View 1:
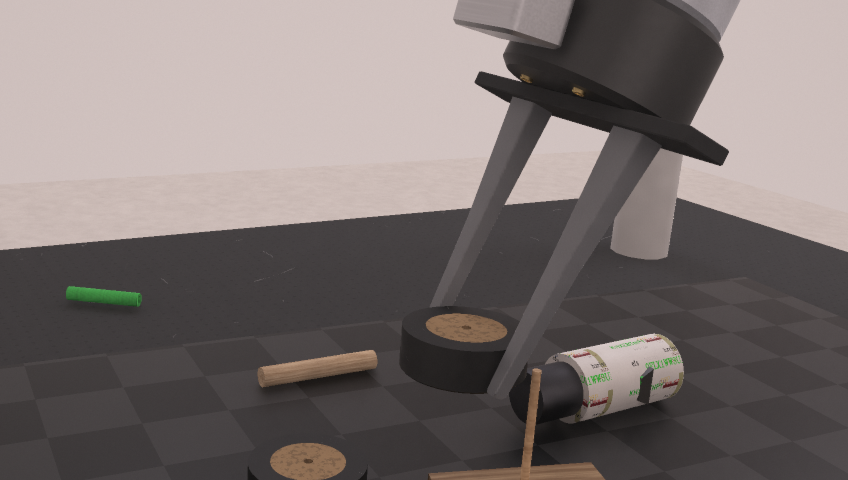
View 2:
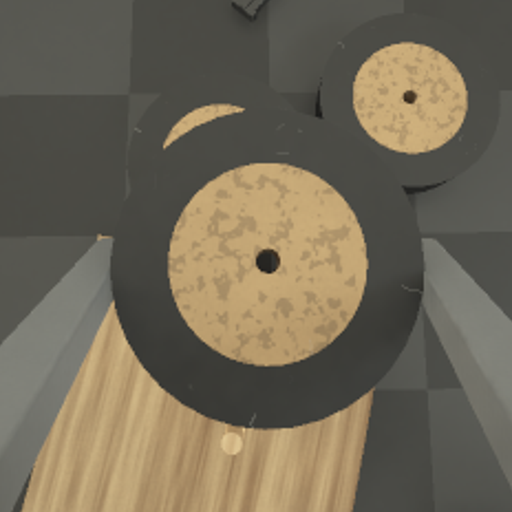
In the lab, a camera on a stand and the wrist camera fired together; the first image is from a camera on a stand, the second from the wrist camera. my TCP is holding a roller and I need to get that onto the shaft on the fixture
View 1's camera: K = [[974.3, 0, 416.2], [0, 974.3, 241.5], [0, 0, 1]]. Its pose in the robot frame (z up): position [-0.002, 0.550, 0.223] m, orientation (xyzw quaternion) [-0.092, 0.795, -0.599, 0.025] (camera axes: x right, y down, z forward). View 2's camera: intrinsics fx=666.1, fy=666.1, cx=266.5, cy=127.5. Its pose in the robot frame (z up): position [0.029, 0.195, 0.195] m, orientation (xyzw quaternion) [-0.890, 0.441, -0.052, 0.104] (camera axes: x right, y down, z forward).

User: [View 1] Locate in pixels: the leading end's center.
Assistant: (462, 368)
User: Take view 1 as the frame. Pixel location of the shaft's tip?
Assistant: (536, 370)
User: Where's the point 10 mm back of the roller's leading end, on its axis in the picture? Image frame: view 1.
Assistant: (464, 344)
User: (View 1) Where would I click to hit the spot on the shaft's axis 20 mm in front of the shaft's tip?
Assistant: (542, 323)
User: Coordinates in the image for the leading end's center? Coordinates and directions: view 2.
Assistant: (266, 263)
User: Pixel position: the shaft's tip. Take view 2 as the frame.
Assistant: (231, 443)
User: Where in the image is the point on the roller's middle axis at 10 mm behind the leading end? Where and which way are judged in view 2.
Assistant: (267, 262)
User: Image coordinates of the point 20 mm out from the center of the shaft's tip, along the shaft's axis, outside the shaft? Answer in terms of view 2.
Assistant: (225, 474)
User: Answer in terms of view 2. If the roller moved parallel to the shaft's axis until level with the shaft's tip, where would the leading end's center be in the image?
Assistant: (266, 263)
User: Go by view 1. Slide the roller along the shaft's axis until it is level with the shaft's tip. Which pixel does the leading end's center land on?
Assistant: (461, 374)
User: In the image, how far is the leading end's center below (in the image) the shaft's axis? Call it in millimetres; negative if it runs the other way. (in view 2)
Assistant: -31
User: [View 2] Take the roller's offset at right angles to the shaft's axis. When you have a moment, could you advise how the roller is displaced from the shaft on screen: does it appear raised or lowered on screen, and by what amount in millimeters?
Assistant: Raised, 31 mm
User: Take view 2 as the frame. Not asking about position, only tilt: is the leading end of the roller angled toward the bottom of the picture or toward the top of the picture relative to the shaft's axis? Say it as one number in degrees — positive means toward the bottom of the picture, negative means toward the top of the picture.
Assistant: -1
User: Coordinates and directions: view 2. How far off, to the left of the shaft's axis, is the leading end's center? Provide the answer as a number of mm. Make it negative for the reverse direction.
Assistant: -6
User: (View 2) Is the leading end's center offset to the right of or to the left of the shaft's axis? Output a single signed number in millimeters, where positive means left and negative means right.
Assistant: -6
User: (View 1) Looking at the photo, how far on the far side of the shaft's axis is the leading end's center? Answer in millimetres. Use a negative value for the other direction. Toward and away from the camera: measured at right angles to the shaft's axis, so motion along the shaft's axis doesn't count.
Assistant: -13
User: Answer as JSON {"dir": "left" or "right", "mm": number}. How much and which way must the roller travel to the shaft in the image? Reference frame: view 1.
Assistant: {"dir": "right", "mm": 29}
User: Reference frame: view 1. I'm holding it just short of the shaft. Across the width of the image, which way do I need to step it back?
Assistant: To the right.
